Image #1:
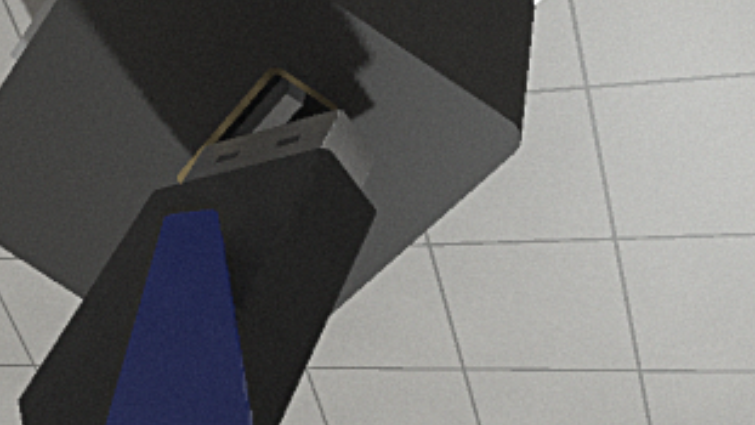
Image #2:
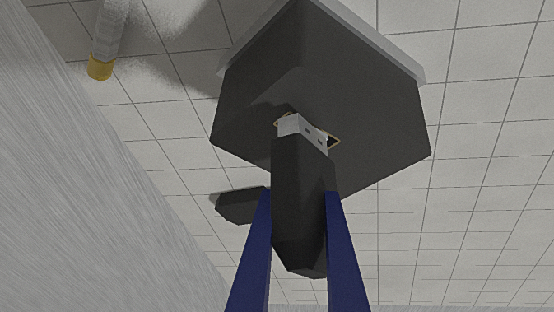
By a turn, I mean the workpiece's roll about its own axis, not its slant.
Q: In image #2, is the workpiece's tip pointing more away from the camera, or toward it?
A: Away
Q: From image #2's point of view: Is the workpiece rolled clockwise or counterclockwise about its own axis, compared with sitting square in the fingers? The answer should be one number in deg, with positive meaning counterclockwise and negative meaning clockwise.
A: 28
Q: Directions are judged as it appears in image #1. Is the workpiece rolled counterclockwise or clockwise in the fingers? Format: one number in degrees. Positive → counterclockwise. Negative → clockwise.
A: 28
